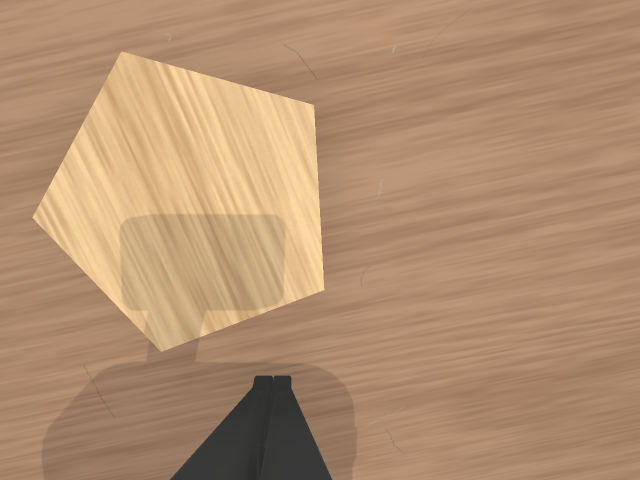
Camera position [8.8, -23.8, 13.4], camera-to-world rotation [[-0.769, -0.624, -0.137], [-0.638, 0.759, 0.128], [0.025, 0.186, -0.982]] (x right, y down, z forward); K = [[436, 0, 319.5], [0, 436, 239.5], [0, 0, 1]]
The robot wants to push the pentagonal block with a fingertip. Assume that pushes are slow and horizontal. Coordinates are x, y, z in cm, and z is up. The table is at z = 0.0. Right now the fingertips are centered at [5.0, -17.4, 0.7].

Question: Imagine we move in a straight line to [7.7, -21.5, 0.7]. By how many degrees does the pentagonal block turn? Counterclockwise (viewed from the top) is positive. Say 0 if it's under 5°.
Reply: 24
